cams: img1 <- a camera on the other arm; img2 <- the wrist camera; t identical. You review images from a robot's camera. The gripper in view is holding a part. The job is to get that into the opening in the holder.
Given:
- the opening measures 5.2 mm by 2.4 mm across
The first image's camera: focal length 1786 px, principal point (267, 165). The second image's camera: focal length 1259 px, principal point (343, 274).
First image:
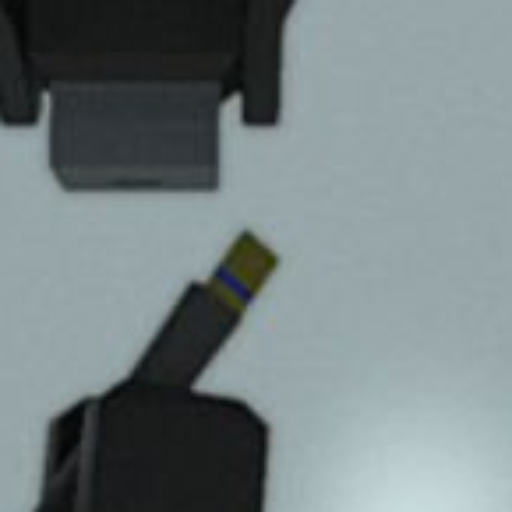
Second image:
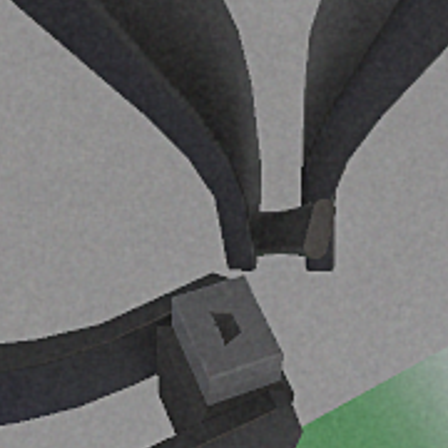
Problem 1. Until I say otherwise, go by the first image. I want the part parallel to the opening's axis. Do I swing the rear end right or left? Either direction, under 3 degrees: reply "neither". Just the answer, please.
Right
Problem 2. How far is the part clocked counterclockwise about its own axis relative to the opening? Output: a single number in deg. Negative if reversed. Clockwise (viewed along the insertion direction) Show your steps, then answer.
Across its tip, its midline runs from (239, 225) to (276, 257)
Matched to the opening, that would run from (235, 227) to (280, 256)
So it's rolled about 33° clockwise
So: -33
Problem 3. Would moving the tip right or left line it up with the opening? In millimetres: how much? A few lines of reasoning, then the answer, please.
Tip at (258, 241), opening at (137, 183)
Gap along the axis ≈ 3.7 mm
Pushed straight in, it lands at (258, 196)
Its miss has a component of 120.6 px right
Scale that way ≈ 12.77 px/mm
Offset = 120.6 / 12.77 = 9.4 mm
So: 9.4 mm left
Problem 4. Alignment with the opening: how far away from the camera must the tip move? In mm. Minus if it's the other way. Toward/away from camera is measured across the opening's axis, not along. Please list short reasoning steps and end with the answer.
The first image: tip at (258, 241), opening at (137, 183)
The second image: tip at (247, 235), opening at (227, 324)
Let g be the gap along the axis, d the offset away from the first image's camera, and s the offset to the right in the first image
s ≈ 9.4 mm
In the first image it looks 4.6 mm out along the axis: 0.98 g + 0.17 d - 0.01 s = 4.6
In the second image it looks 1.7 mm across the axis (right is positive): 0.91 d - 0.41 s = 1.7
Solving: g = 3.7 mm, d = 6.1 mm
So: -6.1
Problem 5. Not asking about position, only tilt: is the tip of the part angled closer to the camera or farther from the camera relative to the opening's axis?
Farther
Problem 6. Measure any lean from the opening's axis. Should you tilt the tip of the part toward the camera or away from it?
toward
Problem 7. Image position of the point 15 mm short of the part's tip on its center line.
(150, 395)
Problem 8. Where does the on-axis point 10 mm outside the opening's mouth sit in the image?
(136, 312)
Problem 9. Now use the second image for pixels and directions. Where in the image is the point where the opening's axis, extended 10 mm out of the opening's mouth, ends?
(230, 280)
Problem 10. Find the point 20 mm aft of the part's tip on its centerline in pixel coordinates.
(275, 232)
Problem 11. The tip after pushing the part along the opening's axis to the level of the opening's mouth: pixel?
(246, 251)
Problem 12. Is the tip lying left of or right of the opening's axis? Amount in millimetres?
1.6 mm right
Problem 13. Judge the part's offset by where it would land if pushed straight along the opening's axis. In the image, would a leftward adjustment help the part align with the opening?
Yes
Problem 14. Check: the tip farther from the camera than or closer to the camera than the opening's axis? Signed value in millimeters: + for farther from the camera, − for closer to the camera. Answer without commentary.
11.1
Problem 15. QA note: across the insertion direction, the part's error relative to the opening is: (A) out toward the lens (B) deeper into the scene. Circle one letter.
B
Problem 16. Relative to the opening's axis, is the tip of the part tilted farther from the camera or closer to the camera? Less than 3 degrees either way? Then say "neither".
Farther
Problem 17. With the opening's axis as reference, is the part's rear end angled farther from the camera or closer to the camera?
Closer
